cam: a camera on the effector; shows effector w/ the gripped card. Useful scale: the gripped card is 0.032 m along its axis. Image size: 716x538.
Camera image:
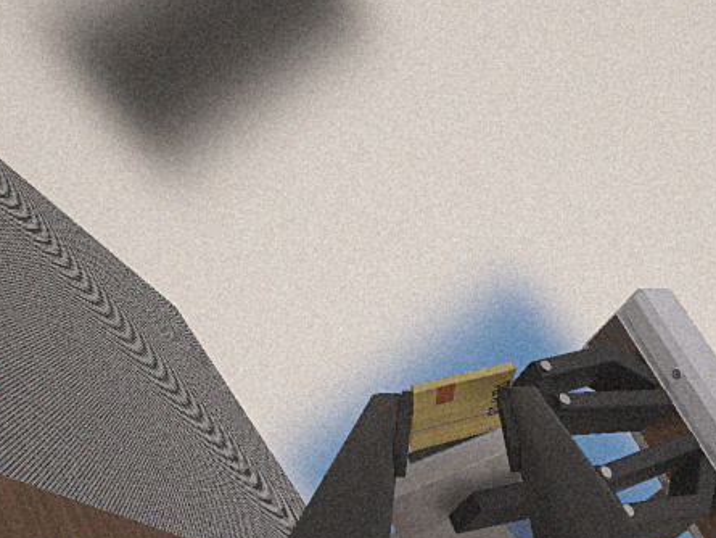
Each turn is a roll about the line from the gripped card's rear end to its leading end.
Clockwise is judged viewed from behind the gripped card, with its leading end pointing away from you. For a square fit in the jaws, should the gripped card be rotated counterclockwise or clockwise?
clockwise
